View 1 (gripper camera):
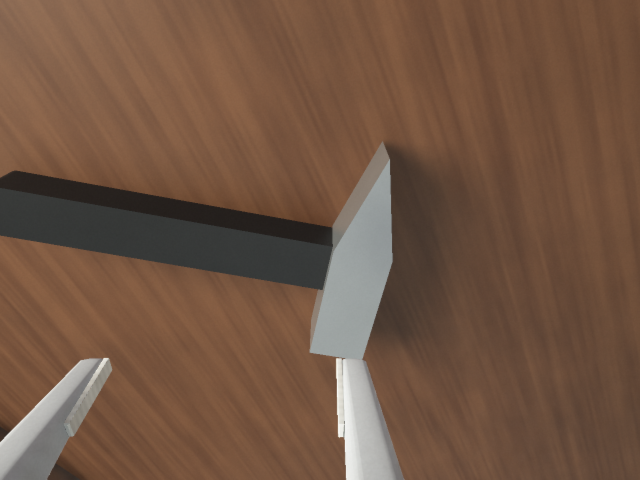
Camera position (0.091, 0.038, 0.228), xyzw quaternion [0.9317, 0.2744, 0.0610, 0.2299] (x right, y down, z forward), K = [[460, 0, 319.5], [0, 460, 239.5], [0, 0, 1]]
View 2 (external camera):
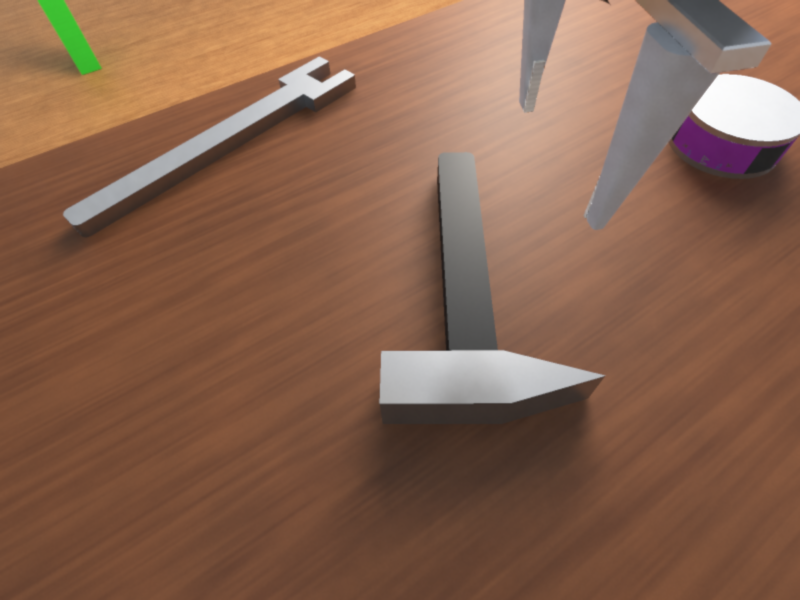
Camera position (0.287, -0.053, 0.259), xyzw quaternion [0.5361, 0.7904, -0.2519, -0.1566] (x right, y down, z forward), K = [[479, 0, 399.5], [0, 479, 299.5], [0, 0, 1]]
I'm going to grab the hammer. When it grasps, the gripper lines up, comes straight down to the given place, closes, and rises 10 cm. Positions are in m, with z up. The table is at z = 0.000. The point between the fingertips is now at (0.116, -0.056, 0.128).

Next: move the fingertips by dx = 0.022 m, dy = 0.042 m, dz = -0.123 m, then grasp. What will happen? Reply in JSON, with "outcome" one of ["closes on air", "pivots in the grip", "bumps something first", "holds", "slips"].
{"outcome": "pivots in the grip"}

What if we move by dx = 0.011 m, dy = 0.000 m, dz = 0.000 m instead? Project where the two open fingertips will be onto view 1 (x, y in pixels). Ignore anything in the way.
(146, 379) and (368, 379)

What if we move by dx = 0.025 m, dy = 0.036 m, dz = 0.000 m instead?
(246, 318) and (487, 318)
